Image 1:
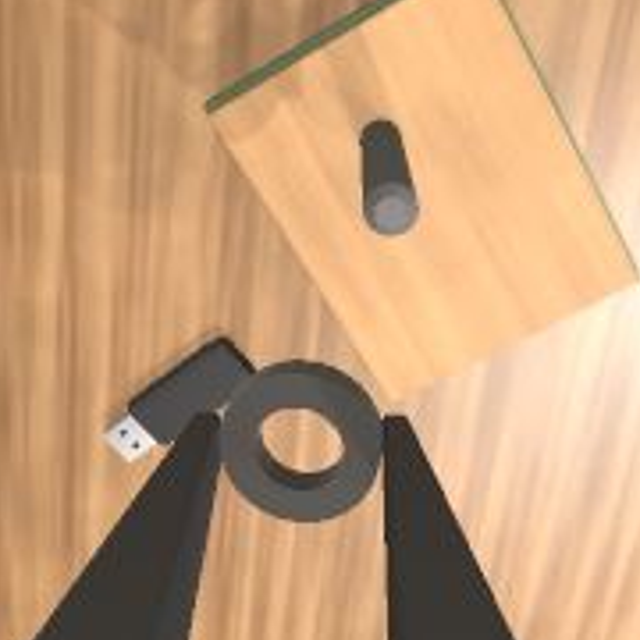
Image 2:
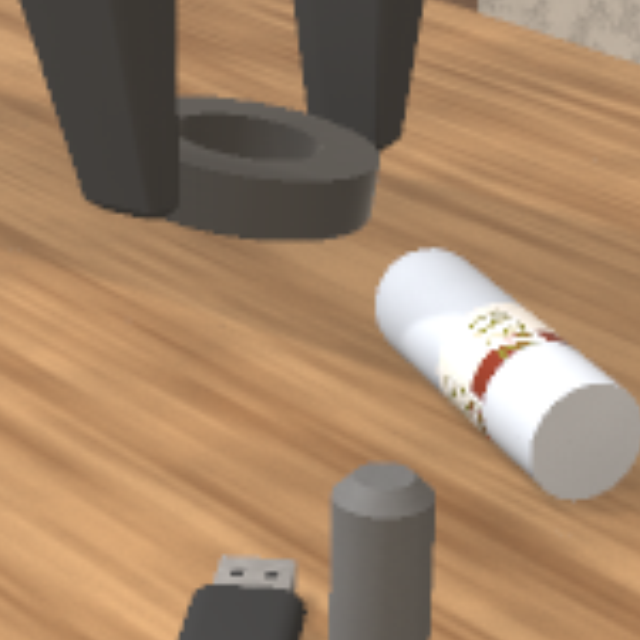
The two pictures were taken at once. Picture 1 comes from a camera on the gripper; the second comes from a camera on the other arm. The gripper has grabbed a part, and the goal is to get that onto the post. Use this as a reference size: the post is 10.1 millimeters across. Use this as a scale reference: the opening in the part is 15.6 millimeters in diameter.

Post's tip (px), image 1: (391, 213)
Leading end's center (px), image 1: (304, 432)
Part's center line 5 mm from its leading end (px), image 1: (299, 446)
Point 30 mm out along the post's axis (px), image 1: (400, 274)
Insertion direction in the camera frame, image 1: [0.03, -0.35, 0.94]
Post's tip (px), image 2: (384, 475)
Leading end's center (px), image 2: (238, 196)
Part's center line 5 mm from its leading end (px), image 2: (245, 149)
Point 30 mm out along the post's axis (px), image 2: (394, 170)
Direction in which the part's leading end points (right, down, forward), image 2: [-0.15, 0.85, 0.50]
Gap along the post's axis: 15.0 mm
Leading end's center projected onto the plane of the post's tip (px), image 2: (239, 330)
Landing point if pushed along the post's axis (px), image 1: (308, 391)
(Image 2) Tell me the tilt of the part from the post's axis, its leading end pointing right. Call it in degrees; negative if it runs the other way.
-8
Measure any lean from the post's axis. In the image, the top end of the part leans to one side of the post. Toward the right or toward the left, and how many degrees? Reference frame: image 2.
Toward the right, 8°
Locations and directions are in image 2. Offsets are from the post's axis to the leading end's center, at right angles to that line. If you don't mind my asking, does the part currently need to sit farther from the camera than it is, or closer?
closer
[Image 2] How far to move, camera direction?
36.3 mm toward the camera.
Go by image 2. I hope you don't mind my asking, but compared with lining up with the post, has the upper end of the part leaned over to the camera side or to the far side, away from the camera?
Far side
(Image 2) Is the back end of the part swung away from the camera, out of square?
Yes
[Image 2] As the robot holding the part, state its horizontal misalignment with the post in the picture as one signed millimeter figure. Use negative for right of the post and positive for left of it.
+15.0 mm
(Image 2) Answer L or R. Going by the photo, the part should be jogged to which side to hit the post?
R
